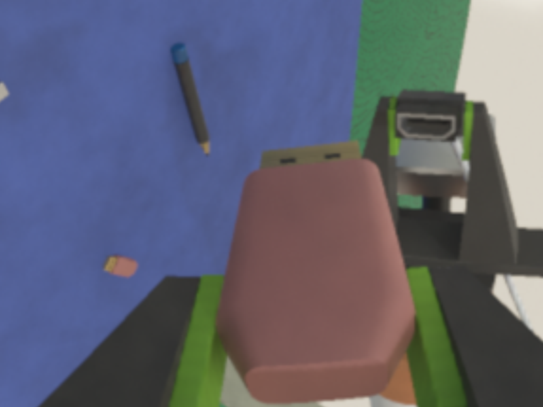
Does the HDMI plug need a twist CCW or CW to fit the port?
It needs a 5° twist CW.
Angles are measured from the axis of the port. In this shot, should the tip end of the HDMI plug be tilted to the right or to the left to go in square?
It should be tilted to the right.
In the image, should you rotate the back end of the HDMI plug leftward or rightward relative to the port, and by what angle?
Leftward, 20°
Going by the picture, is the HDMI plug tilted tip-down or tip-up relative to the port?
tip-up
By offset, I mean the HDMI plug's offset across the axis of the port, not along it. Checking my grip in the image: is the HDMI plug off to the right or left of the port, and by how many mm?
Left, 10 mm
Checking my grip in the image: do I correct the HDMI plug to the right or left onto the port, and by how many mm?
Right, 10 mm
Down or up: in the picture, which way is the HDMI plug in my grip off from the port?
up
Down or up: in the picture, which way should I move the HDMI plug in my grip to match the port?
down
